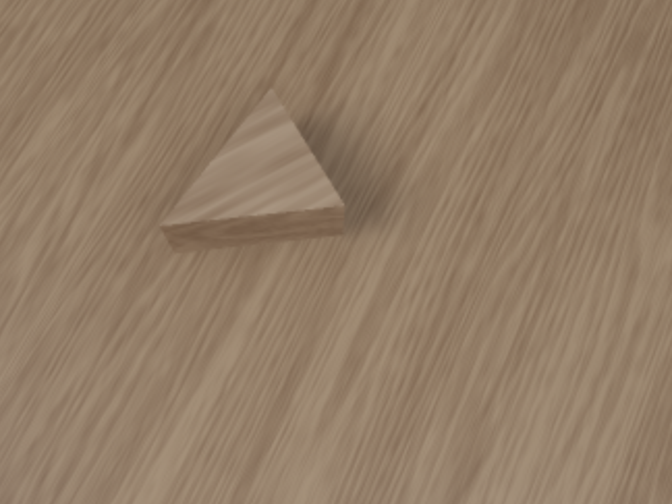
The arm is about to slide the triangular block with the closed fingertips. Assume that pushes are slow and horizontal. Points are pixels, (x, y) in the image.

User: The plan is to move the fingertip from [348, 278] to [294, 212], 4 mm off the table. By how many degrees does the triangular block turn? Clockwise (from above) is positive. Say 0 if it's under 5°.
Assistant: -28

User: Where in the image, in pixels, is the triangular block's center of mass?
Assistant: [262, 188]

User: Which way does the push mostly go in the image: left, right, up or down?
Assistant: up
